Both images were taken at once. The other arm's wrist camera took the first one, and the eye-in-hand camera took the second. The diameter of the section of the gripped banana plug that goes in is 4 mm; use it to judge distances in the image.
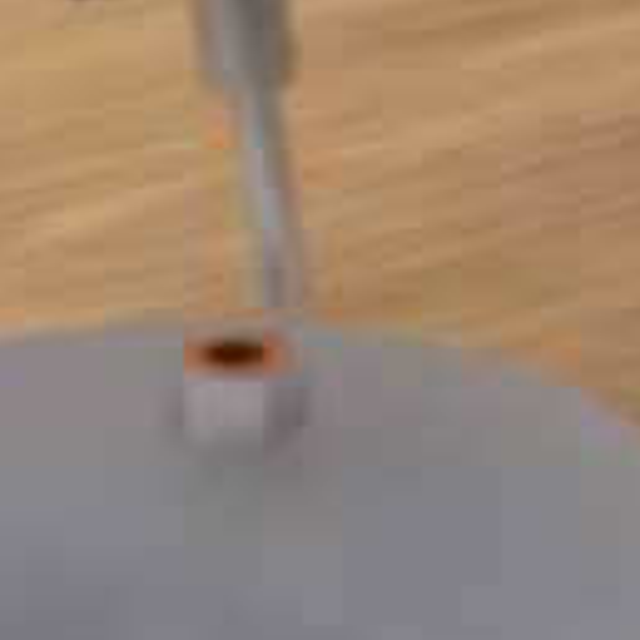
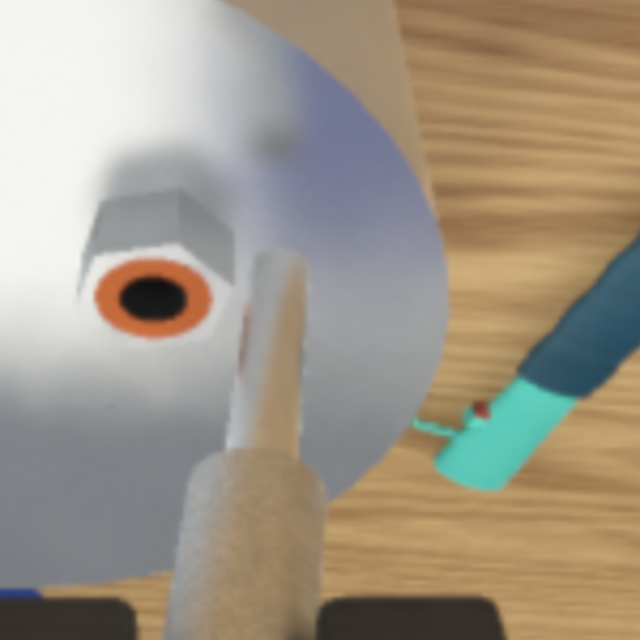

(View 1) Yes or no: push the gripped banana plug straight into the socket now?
No. Swing the gripped banana plug's back end 8° to the right, pivoting on its tip. Shift the gripped banana plug 3.9 mm to the left and 8.6 mm nearer to the camera. Then slide it straight in.
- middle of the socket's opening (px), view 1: (234, 354)
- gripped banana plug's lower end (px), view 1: (286, 301)
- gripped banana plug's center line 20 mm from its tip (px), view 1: (247, 52)
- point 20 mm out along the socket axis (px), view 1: (230, 93)
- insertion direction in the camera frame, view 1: [0.04, 0.94, 0.35]
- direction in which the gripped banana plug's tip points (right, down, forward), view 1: [0.17, 0.92, 0.35]
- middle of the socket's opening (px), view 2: (153, 299)
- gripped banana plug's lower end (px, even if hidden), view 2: (281, 265)
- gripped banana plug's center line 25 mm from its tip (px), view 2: (244, 615)
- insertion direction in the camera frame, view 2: [-0.02, -0.61, 0.79]
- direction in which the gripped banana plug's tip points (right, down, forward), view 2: [0.09, -0.54, 0.83]
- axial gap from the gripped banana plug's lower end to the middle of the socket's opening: 0.6 mm
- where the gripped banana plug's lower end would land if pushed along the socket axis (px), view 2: (281, 259)
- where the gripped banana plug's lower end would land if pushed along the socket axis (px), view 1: (286, 308)

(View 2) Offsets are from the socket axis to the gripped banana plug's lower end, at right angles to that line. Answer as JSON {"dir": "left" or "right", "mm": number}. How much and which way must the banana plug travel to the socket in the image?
{"dir": "left", "mm": 8.6}

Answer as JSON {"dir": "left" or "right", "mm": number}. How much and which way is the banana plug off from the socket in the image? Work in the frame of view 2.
{"dir": "right", "mm": 8.6}
